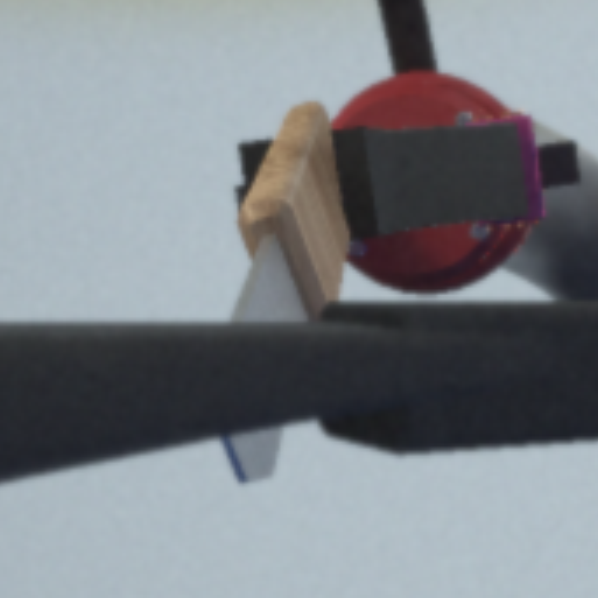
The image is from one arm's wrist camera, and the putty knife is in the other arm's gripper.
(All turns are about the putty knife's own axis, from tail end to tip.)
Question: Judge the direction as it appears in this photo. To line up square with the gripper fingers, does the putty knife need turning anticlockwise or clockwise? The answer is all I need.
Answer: clockwise
